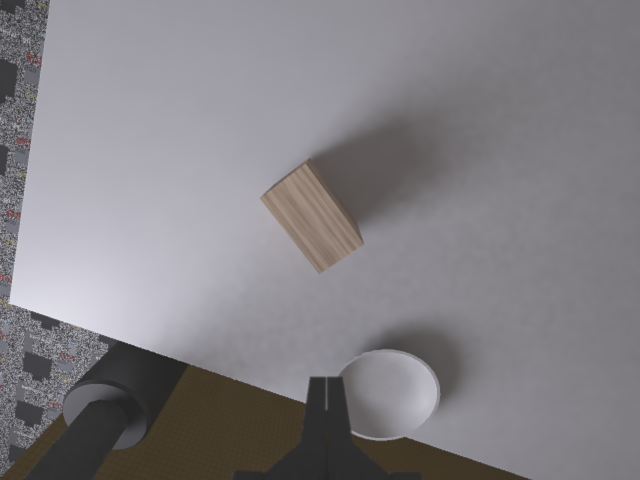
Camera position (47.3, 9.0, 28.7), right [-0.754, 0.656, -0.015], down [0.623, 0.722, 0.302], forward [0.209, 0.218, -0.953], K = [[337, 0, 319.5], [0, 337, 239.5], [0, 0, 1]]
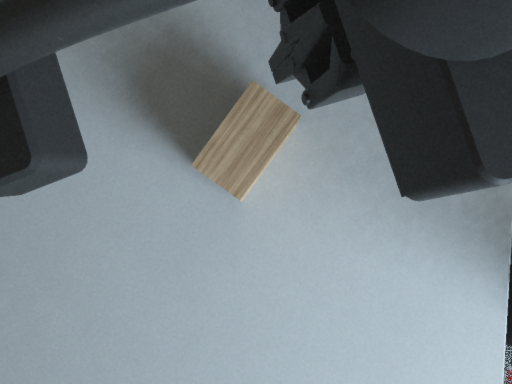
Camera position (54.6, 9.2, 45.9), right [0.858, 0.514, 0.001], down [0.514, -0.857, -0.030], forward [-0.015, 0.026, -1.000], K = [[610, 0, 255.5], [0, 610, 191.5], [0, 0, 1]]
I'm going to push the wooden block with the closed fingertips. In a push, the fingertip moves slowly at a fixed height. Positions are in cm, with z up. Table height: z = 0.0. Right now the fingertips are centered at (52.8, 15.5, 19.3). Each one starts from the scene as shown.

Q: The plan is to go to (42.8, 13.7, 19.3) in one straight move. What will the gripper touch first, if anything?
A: Nothing

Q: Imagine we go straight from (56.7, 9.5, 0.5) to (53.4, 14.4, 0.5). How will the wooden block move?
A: It slides, and turns counterclockwise by about 30° (seen from above).

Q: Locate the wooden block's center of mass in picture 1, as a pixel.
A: (314, 211)

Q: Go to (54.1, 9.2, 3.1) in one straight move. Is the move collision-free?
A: No.

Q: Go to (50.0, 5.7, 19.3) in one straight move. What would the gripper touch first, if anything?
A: Nothing

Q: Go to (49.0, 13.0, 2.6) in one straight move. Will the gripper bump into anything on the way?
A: Yes.
